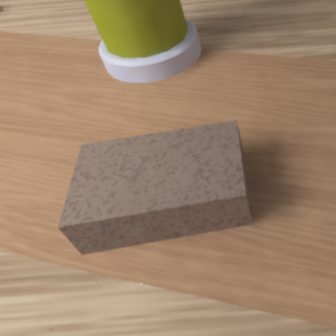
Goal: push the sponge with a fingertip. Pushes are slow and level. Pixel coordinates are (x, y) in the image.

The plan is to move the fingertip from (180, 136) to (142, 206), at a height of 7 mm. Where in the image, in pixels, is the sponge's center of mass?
(164, 183)

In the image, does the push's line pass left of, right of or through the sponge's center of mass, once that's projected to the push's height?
Left of it

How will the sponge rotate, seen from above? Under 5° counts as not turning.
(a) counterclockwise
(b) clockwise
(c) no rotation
a
